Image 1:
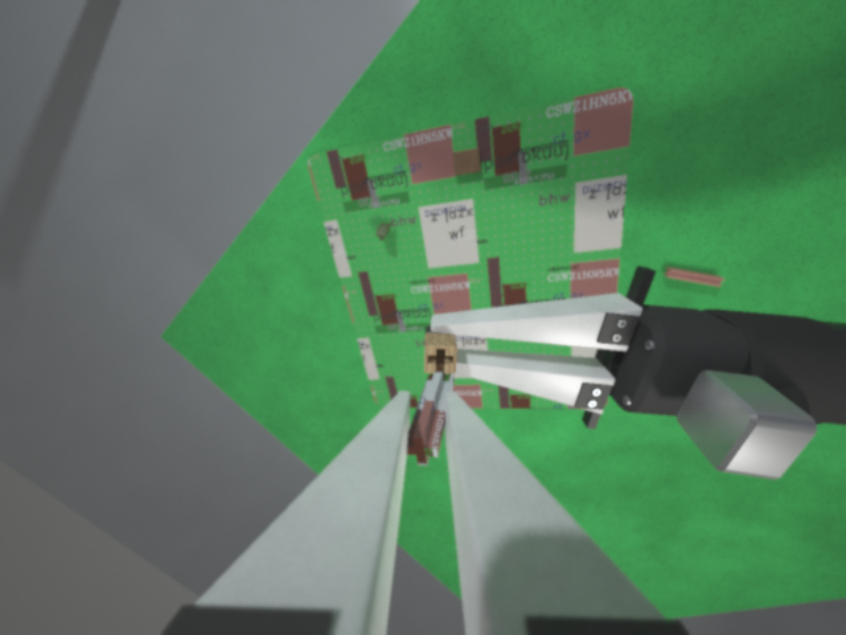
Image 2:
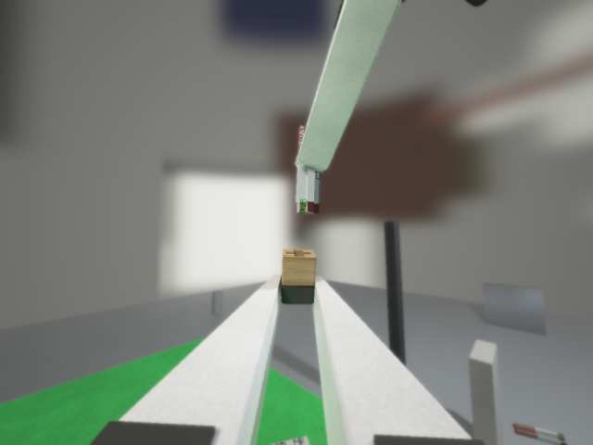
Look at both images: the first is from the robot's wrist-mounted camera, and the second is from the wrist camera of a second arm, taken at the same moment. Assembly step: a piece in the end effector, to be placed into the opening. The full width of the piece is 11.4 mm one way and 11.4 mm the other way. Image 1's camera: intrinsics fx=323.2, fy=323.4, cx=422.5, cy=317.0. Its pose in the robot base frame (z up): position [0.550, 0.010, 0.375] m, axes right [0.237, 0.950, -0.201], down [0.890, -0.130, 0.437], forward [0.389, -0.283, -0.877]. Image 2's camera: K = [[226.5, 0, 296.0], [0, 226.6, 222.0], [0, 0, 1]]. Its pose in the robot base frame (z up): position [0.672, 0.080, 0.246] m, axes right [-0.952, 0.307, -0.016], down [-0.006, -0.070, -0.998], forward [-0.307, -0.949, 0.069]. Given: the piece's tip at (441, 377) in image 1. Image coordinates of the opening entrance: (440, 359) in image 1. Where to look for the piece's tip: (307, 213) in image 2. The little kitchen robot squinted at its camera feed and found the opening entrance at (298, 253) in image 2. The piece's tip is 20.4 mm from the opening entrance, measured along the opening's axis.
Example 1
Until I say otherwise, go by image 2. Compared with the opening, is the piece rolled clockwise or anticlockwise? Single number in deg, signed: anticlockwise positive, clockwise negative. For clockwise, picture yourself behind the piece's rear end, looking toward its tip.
8
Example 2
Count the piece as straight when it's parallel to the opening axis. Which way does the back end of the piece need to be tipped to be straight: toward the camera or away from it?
The back end needs to be tipped toward the camera.
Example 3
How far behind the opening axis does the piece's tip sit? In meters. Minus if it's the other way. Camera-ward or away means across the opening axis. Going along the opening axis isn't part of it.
0.001
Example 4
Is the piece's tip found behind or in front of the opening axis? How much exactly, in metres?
0.001 m behind
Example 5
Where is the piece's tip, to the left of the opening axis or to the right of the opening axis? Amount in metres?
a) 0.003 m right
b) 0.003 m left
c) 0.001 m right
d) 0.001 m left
a
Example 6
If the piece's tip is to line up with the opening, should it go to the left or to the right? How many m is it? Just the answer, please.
0.003 m left
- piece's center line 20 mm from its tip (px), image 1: (433, 405)
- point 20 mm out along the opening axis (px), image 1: (441, 382)
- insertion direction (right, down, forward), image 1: [0.02, -0.40, 0.91]
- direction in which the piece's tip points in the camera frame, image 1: [0.21, -0.38, 0.90]
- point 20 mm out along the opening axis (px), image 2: (300, 213)
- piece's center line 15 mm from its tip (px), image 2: (308, 184)
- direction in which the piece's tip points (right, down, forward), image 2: [-0.04, 1.00, -0.08]
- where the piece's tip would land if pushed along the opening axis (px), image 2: (305, 253)
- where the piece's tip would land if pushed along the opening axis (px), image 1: (440, 353)
